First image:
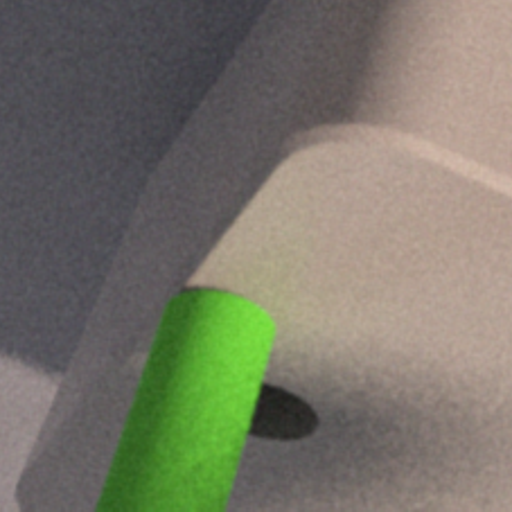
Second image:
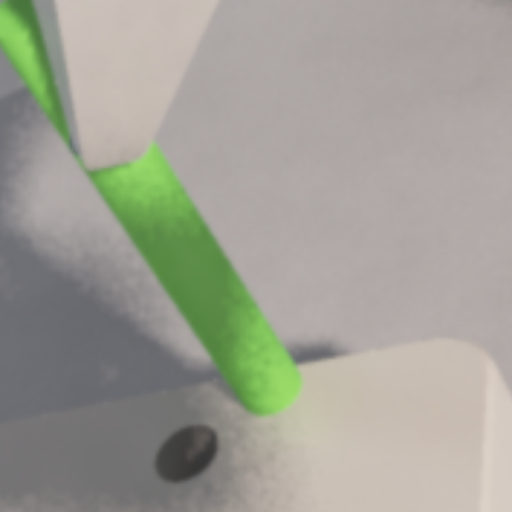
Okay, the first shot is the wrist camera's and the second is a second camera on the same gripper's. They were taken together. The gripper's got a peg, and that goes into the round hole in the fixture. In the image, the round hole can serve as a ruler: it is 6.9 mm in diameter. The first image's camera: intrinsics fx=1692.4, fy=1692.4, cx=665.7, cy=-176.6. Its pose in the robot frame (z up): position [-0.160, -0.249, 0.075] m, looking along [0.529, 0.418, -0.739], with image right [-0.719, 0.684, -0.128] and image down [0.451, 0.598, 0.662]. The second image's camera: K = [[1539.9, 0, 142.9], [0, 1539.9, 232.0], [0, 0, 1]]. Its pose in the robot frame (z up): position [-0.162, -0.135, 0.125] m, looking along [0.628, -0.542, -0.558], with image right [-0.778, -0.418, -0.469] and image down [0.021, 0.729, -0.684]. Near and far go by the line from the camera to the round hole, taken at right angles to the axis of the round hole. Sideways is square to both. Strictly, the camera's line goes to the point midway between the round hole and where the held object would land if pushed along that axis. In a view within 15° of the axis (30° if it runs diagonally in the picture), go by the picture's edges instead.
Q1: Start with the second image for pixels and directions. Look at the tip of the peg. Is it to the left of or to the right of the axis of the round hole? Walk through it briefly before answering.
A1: Tip at (271, 389), round hole at (186, 453)
Gap along the axis ≈ 0.3 mm
Pushed straight in, it lands at (273, 391)
Its miss has a component of 106.0 px to the right
Scale that way ≈ 10.39 px/mm
Offset = 106.0 / 10.39 = 10.2 mm
Final answer: right
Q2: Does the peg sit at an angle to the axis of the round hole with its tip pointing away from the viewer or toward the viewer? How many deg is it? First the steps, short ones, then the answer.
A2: If it were straight, the peg would be seen about 49° from end-on
It's seen about 46° from end-on
Its tail end leans 49 - 46 = 3° toward the viewer, so its tip points away from the viewer
Final answer: away, 3°
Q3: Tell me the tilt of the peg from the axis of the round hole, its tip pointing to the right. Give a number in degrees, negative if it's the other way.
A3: 0
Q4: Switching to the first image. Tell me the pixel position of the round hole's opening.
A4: (263, 411)
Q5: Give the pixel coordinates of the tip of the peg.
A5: (219, 322)
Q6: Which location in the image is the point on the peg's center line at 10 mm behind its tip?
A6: (167, 490)
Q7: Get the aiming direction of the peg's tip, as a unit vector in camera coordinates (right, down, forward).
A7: [0.08, -0.66, 0.75]
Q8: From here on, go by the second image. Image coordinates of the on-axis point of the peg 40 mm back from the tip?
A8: (76, 90)
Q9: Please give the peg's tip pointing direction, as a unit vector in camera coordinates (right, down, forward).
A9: [0.44, 0.66, 0.60]
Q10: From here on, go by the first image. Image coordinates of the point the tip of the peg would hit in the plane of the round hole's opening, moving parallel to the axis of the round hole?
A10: (221, 317)
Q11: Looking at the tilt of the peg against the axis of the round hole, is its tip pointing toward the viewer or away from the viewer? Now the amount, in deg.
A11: away, 2°
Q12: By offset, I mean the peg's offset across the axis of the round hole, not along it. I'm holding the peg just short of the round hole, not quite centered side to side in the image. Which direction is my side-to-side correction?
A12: Rightward.
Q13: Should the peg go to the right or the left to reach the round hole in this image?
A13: The right
